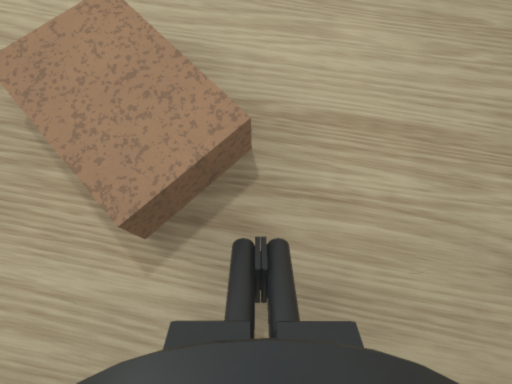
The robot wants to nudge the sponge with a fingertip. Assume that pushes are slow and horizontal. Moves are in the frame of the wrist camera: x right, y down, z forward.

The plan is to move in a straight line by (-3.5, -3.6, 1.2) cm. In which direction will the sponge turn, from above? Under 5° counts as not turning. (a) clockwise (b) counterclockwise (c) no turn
c
